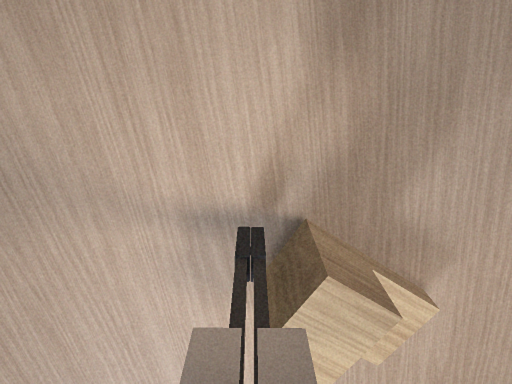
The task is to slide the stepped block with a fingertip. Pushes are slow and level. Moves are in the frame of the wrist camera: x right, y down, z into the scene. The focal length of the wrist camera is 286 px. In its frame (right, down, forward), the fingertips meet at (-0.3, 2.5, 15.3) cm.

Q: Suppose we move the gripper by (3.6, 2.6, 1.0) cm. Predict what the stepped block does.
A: It slides along with almost no turn.
